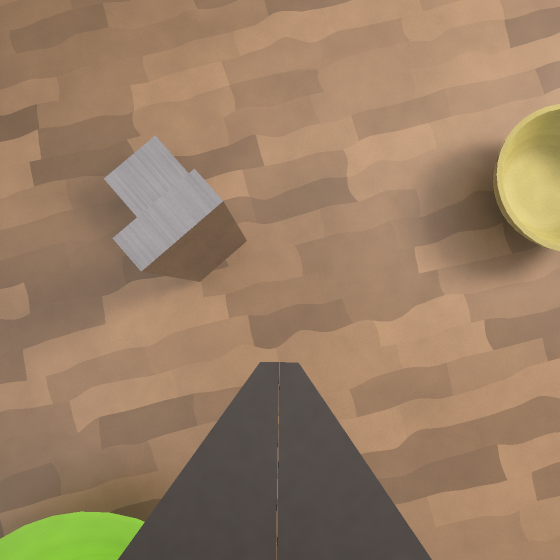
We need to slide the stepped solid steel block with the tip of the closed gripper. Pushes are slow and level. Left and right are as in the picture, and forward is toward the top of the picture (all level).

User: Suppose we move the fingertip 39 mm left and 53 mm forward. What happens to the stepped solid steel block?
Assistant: It slides along with almost no turn.

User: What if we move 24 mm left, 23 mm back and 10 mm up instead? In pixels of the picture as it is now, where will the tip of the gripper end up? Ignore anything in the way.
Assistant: [207, 450]

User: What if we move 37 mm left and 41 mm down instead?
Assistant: [208, 351]

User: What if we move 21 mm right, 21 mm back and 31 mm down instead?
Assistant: [323, 399]
